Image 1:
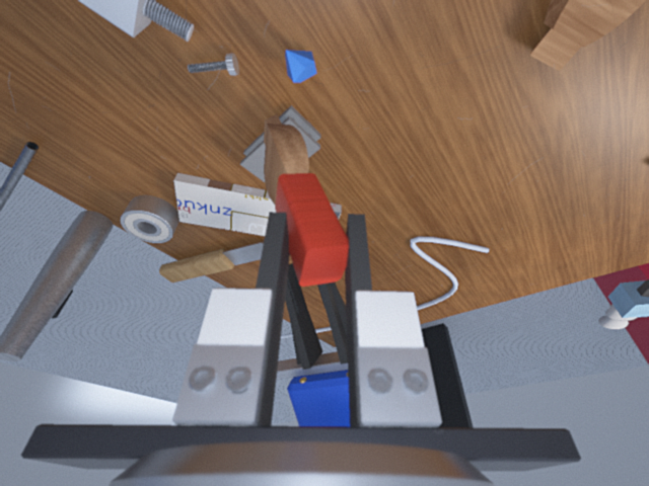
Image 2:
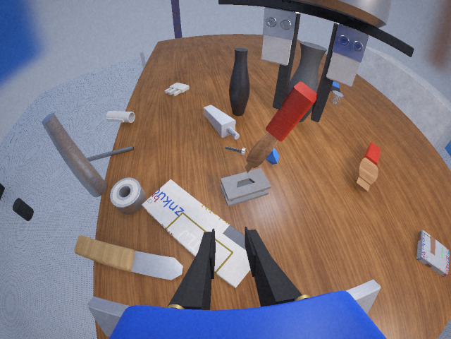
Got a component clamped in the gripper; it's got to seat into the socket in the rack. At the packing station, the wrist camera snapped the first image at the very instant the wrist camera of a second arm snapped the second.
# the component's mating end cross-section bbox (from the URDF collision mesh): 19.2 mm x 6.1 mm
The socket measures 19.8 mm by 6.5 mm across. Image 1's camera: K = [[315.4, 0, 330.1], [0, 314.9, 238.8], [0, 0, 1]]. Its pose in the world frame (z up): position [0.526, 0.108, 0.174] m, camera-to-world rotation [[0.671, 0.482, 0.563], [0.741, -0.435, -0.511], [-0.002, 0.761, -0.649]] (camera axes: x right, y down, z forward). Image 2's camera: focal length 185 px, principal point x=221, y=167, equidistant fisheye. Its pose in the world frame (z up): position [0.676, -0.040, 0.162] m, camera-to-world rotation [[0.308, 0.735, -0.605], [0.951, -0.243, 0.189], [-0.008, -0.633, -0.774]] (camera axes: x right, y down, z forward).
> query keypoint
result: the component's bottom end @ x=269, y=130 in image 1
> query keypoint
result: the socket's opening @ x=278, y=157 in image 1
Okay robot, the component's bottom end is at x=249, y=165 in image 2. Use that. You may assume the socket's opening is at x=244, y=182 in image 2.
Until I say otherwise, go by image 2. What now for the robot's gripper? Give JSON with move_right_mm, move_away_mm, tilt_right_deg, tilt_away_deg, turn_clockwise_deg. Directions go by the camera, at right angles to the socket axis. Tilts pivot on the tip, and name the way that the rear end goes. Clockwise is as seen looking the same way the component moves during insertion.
{"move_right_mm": -2.1, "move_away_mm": -19.1, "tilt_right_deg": -19, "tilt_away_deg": 3, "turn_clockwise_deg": 35}
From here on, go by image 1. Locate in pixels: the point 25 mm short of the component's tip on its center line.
x=279, y=155
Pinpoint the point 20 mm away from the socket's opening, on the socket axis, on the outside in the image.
x=274, y=178
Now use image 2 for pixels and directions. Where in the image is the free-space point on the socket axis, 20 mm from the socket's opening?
x=247, y=169
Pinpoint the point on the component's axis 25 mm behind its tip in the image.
x=261, y=151
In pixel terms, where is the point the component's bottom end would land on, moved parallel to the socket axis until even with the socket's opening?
x=249, y=167
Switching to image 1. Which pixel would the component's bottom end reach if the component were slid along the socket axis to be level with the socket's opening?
x=270, y=127
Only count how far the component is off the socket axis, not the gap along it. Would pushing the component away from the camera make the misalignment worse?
No
